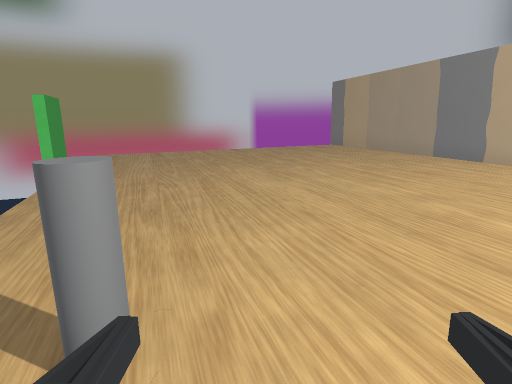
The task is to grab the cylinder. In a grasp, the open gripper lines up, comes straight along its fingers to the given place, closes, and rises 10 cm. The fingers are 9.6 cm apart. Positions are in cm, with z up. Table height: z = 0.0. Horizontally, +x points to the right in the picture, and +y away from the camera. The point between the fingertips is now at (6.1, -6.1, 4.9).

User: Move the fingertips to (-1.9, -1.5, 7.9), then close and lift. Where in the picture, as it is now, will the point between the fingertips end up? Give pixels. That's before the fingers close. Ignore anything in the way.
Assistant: (95, 201)

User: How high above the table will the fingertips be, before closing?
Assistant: 7.9 cm

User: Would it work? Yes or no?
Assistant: Yes

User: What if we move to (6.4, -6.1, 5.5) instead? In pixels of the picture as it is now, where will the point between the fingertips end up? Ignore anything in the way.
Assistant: (301, 309)

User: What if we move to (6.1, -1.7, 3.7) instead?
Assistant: (282, 288)
